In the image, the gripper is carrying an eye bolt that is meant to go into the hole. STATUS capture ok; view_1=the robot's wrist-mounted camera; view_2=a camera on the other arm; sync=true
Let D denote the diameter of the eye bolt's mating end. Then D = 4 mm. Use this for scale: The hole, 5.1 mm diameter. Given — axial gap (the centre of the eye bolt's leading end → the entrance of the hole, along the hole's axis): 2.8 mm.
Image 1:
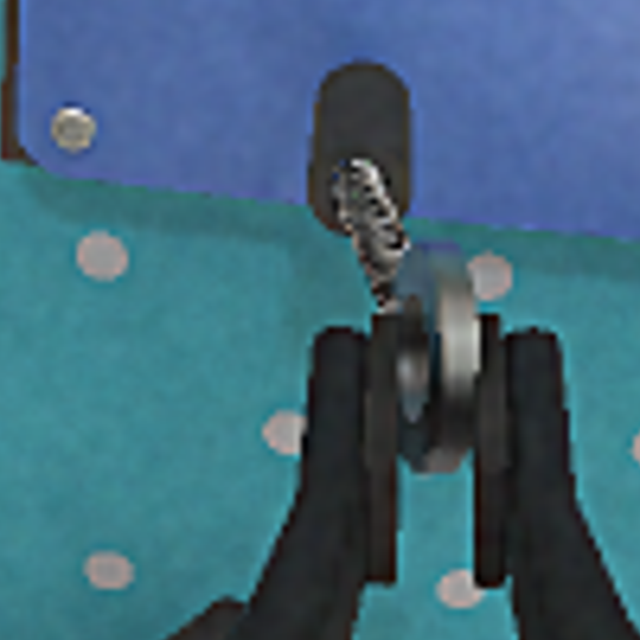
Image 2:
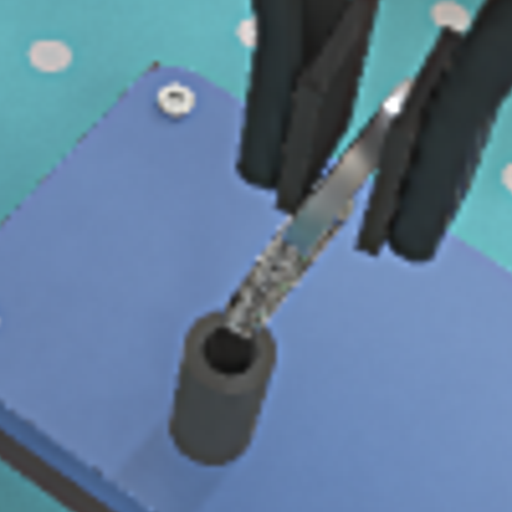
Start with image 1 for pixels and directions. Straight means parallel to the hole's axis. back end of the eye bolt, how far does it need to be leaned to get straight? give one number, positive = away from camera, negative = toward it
+3°
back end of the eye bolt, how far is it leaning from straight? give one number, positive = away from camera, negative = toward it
-3°
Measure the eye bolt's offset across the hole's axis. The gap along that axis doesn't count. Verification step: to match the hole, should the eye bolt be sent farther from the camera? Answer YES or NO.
YES
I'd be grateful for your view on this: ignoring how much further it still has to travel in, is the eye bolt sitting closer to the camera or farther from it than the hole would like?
closer
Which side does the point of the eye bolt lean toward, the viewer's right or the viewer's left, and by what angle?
The viewer's left, 11°
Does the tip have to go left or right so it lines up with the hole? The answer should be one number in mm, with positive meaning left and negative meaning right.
-0.3
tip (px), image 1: (355, 182)
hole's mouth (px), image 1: (359, 192)
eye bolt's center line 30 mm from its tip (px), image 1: (438, 375)
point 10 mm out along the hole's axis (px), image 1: (356, 253)
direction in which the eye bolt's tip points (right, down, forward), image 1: [-0.22, -0.32, 0.92]
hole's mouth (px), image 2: (230, 350)
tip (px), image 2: (243, 315)
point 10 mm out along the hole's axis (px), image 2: (243, 297)
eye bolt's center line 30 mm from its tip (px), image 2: (368, 150)
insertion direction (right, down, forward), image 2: [0.02, 0.48, 0.88]
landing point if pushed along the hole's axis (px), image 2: (240, 330)
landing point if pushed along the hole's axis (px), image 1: (356, 166)
